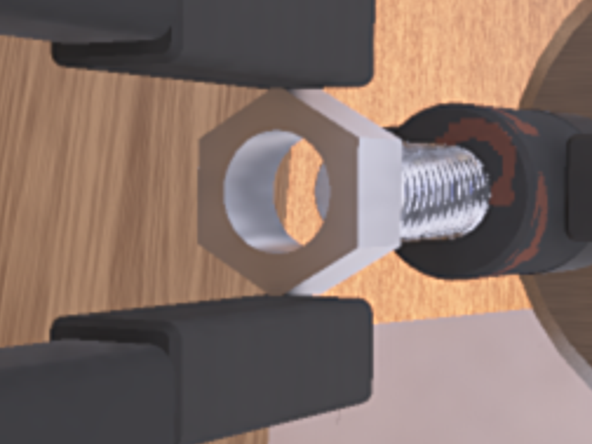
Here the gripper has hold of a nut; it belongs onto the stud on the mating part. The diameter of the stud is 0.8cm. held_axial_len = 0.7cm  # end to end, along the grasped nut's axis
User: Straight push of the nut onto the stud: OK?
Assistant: Yes. It's lined up and straight, so guide it straight on.

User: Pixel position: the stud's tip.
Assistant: (357, 191)

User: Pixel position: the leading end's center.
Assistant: (323, 192)

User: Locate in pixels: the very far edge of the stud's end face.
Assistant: (312, 191)

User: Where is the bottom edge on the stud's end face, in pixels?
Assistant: (356, 242)

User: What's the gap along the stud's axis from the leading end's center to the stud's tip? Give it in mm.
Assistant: 5 mm

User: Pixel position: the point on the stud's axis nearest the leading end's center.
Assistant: (322, 191)

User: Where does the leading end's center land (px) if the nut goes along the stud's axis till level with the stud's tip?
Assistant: (357, 192)

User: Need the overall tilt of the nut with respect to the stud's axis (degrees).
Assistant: 0 degrees
